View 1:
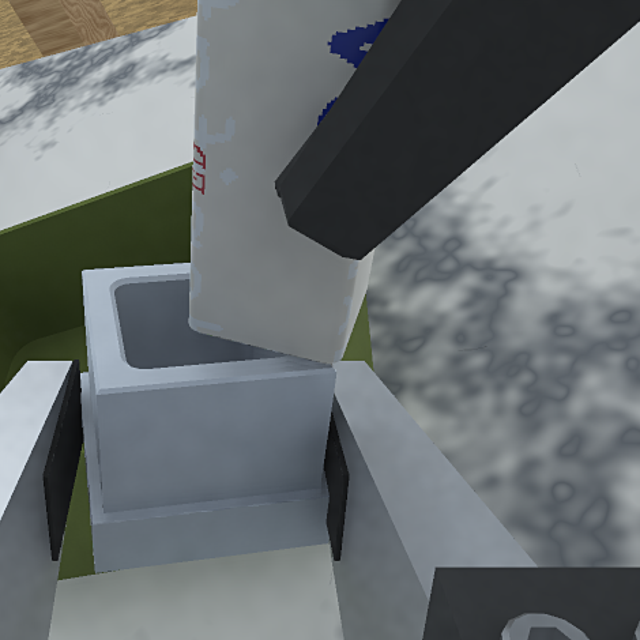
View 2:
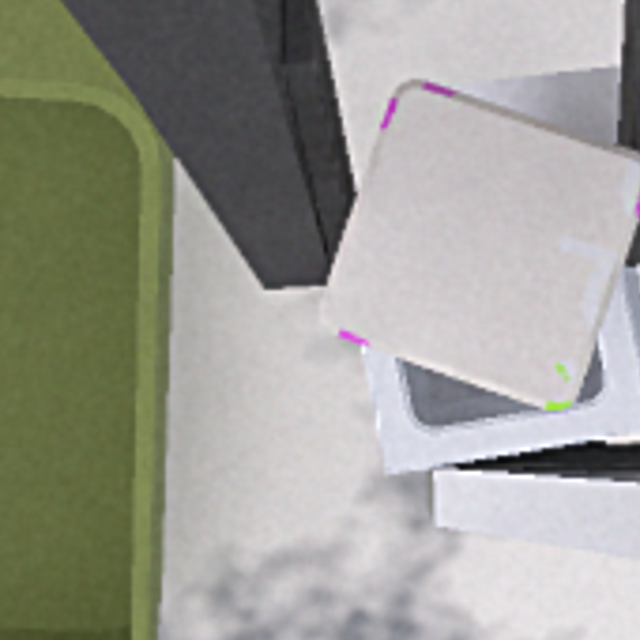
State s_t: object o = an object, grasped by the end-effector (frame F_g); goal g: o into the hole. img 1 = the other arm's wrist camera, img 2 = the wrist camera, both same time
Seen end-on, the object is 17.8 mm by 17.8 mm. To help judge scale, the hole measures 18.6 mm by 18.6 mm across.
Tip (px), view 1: [280, 307]
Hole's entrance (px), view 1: [197, 314]
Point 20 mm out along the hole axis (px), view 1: [201, 154]
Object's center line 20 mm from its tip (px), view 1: [298, 151]
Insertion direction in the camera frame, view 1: [-0.02, 0.83, 0.55]
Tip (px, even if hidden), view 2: [483, 216]
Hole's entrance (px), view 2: [492, 319]
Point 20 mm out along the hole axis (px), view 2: [478, 343]
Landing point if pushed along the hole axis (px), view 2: [484, 215]
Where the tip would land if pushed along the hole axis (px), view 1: [280, 313]

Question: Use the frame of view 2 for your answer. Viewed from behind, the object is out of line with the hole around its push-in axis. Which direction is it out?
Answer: Clockwise

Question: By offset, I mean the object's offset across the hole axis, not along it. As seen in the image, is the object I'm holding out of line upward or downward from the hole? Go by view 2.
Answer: upward

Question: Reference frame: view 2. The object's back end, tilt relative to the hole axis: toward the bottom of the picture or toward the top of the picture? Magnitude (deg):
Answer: 1° up

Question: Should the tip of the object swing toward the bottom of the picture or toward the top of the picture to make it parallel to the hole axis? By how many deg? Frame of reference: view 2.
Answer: 1° up

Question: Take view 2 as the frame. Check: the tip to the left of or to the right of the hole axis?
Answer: Left

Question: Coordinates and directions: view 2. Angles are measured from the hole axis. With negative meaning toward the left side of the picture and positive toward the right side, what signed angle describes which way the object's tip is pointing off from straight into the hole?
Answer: -4°

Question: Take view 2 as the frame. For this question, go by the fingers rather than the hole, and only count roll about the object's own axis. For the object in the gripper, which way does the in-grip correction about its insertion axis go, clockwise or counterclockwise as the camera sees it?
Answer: counterclockwise
